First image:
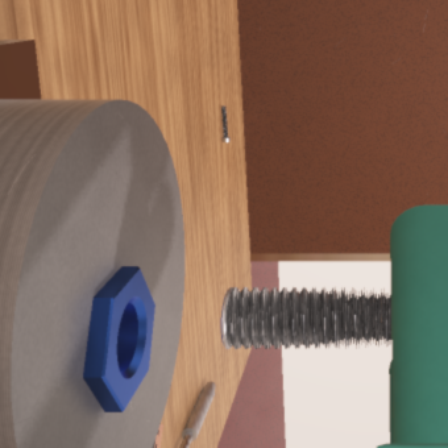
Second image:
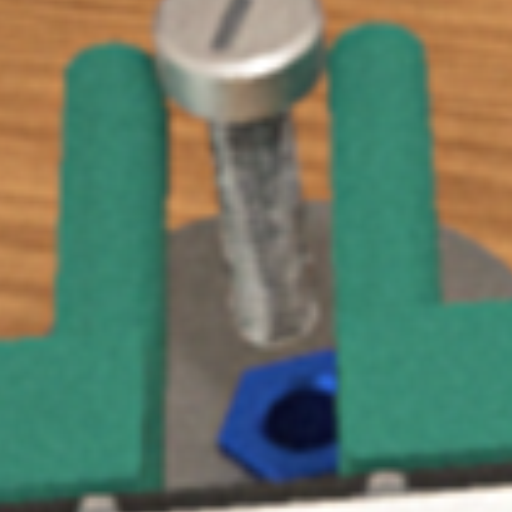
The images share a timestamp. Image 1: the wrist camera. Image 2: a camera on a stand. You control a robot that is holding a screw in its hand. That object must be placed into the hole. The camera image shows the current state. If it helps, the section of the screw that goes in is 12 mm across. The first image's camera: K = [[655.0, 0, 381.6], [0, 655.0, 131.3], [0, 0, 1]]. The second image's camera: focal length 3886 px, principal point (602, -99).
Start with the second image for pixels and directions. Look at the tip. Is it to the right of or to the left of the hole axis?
Left
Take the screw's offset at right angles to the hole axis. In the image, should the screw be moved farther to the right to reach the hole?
Yes
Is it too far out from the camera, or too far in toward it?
Too far out from the camera, 2.5 mm.
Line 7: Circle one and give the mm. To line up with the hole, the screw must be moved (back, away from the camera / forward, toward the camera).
Forward, toward the camera, 2.5 mm
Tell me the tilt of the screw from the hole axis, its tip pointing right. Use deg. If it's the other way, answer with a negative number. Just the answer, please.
0
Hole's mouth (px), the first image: (132, 336)
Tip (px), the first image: (227, 317)
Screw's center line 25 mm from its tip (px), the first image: (356, 317)
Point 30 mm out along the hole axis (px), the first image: (288, 336)
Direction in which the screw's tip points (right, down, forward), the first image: [-1.00, 0.00, 0.00]
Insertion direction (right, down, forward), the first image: [-1.00, 0.00, 0.00]
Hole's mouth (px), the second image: (306, 413)
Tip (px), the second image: (275, 317)
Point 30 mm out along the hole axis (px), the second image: (288, 269)
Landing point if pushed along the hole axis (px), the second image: (287, 403)
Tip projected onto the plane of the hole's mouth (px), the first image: (134, 317)
